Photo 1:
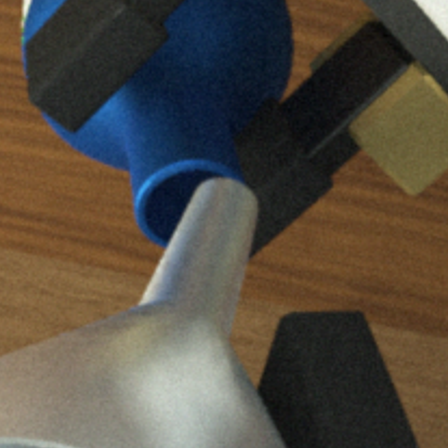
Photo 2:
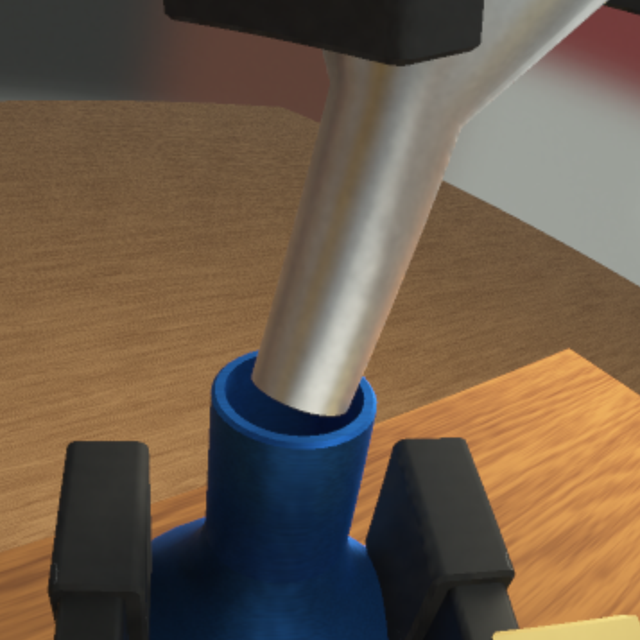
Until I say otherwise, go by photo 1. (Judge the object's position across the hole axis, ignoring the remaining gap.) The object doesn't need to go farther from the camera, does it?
Yes, it does.

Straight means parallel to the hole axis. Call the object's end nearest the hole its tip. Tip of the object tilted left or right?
Right

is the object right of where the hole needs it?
yes

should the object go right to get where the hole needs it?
no

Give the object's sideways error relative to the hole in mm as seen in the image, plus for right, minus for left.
+5 mm
